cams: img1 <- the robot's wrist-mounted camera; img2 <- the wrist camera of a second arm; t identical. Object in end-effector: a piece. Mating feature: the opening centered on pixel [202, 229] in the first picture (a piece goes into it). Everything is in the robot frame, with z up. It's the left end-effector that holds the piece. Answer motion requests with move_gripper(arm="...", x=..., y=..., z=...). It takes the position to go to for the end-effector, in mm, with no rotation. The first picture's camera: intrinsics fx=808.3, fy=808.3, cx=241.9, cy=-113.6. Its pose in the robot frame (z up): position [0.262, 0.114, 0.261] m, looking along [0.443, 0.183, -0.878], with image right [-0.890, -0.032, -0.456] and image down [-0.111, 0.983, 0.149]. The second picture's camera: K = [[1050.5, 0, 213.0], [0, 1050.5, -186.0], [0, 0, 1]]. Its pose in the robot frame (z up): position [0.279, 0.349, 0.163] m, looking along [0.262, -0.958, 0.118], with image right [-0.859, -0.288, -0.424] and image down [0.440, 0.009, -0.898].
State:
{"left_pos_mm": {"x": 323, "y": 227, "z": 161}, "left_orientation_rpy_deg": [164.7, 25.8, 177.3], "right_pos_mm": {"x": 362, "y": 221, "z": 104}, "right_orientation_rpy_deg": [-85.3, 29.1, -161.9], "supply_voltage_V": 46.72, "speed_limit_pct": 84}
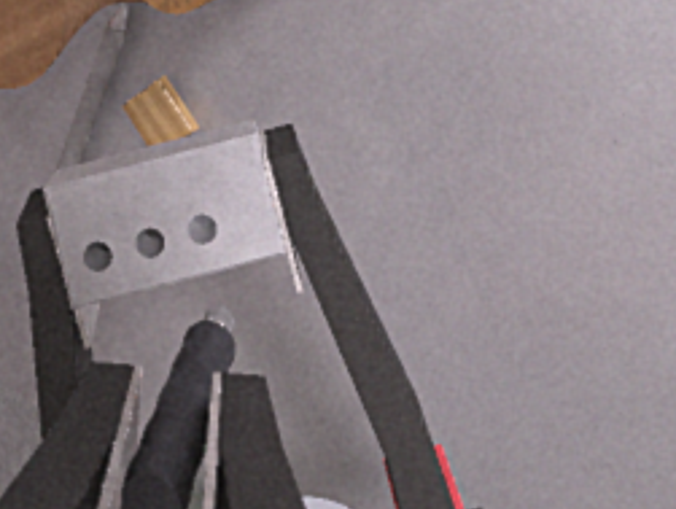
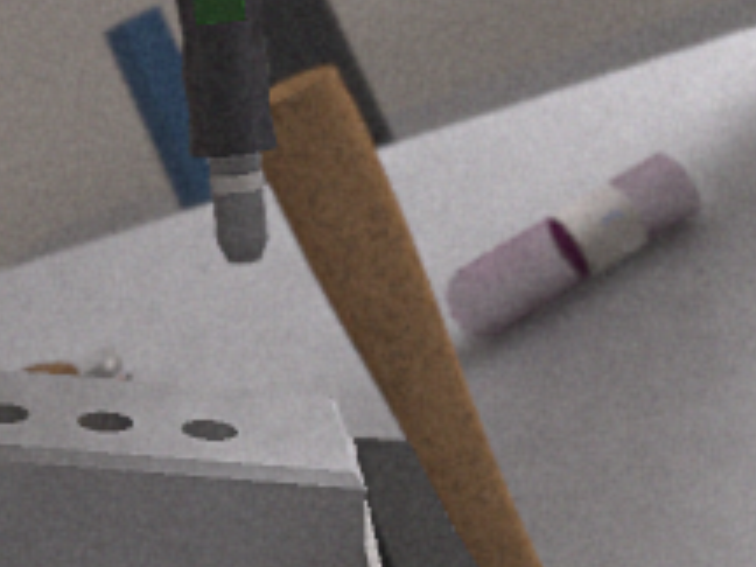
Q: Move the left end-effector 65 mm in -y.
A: move_gripper(arm="left", x=323, y=162, z=161)
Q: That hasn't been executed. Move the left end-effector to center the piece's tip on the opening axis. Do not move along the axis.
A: move_gripper(arm="left", x=329, y=218, z=161)
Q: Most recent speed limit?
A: 84%
